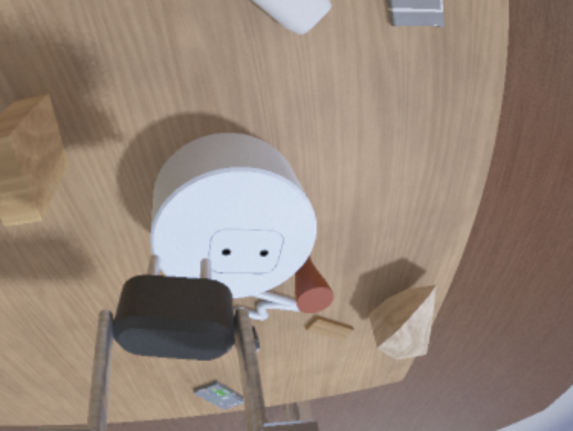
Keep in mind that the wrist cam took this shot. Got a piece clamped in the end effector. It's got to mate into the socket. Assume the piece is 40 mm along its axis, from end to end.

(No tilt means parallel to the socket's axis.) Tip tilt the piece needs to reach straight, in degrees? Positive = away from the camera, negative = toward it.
-3°

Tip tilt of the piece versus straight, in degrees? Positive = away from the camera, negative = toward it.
+3°

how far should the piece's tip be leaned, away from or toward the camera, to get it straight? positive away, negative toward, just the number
-3°

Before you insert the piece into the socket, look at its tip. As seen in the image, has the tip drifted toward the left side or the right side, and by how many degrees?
The right side, 4 degrees

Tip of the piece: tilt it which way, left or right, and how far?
4° to the left

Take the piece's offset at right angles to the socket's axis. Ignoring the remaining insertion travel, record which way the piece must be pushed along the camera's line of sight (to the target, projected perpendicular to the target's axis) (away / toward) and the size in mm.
Away, 29.1 mm

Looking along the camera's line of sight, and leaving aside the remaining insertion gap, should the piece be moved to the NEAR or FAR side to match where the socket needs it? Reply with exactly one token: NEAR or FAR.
FAR

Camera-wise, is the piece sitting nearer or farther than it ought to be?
nearer

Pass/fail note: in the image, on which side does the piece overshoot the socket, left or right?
Left

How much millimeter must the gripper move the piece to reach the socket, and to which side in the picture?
27.6 mm to the right
